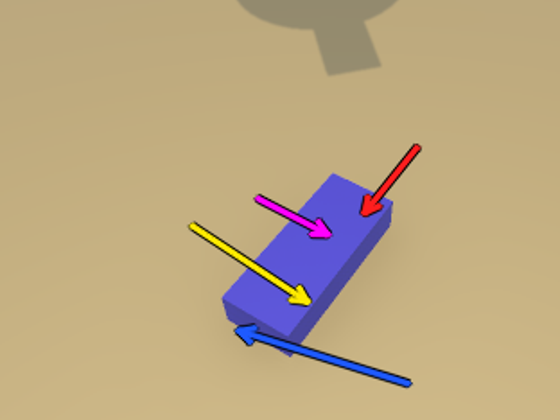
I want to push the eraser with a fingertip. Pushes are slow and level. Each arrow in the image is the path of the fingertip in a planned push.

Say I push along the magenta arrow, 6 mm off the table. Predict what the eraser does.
It slides, and turns clockwise by about 25° (seen from above).
